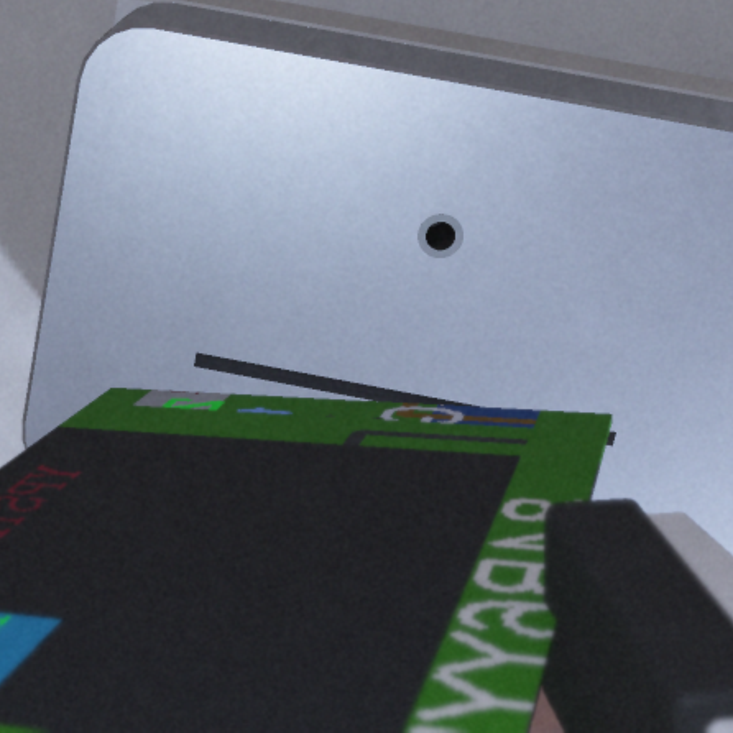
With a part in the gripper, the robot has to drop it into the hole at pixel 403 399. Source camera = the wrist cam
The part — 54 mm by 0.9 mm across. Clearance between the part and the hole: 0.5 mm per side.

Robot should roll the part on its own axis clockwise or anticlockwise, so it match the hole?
clockwise

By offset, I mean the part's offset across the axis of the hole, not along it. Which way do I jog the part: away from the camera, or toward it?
away

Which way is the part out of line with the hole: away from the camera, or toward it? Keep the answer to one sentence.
It is out of line toward the camera.

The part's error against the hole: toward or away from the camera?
Toward

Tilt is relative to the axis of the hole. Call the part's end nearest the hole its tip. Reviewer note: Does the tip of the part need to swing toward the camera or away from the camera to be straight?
The tip needs to swing 5° toward the camera.

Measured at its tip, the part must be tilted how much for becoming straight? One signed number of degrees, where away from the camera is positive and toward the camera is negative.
-5°

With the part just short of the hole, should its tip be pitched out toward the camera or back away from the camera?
Out toward the camera

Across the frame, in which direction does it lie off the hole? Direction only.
left

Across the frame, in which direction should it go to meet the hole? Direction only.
right

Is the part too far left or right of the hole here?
left

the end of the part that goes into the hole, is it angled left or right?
right

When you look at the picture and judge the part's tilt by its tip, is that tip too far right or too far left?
The tip is too far right.

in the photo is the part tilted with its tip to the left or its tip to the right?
right
